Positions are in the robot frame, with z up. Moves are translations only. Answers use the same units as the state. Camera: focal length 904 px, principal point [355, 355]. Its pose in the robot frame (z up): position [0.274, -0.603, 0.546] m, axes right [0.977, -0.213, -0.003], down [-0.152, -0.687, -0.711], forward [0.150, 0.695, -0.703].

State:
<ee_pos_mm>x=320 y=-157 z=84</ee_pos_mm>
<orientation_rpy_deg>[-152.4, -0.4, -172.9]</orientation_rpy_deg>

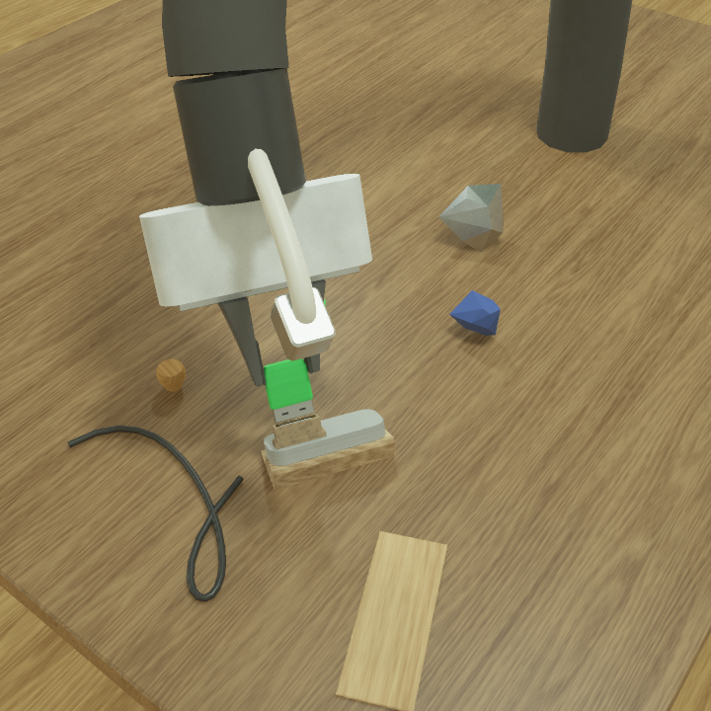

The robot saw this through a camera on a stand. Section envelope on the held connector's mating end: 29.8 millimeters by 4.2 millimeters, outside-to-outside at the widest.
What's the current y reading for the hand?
-157 mm
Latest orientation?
[-152.4, -0.4, -172.9]
